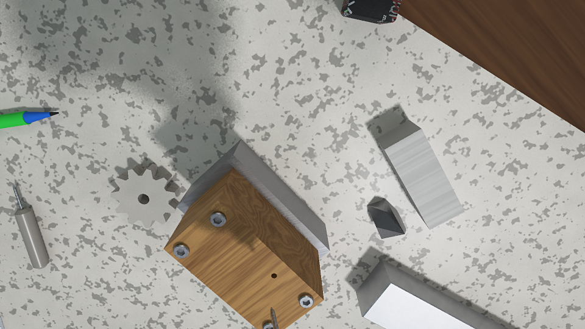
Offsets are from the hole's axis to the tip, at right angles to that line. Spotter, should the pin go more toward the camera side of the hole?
No

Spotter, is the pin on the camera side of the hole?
Yes

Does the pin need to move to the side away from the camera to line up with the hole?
Yes

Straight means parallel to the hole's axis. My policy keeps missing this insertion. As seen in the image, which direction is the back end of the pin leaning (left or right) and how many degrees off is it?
Right, 11.5 degrees

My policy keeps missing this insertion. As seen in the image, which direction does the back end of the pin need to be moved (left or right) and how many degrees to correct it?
Left, 11.5 degrees

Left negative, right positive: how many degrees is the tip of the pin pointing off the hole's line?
-11.5°
